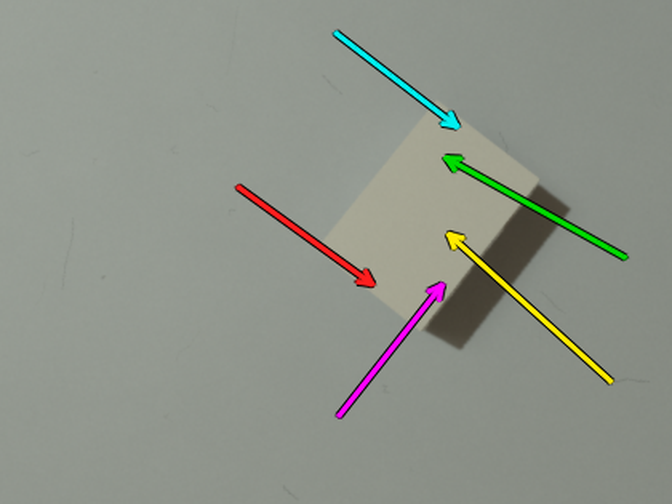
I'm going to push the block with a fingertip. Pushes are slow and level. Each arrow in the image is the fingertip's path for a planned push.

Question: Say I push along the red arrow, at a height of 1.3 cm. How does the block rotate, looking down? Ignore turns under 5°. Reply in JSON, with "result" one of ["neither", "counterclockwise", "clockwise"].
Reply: {"result": "counterclockwise"}
